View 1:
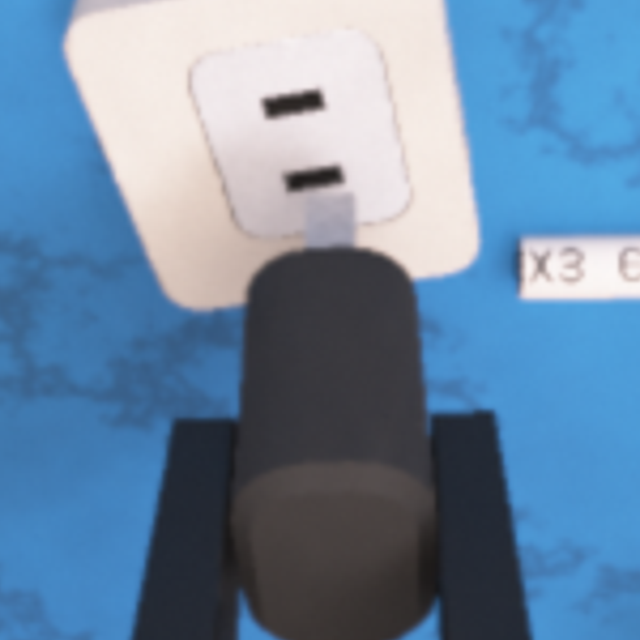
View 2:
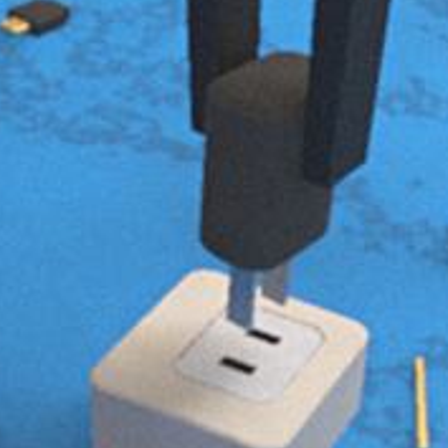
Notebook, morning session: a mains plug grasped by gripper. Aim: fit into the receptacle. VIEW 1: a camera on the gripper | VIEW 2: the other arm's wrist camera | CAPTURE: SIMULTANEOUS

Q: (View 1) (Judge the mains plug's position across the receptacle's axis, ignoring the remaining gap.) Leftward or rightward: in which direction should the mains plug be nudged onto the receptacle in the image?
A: Leftward
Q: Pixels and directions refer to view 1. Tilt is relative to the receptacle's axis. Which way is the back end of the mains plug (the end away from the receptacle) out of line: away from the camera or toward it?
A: Toward it
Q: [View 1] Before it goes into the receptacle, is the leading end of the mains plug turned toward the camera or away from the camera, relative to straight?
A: away
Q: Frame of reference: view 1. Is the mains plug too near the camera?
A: No
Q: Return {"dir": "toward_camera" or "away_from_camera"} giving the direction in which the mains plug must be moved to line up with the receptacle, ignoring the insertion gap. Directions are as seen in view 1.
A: {"dir": "toward_camera"}
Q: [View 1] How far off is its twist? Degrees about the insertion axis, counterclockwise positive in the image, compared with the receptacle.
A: -9
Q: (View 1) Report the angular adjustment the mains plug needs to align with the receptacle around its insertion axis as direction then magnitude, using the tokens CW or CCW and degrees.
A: CCW 9
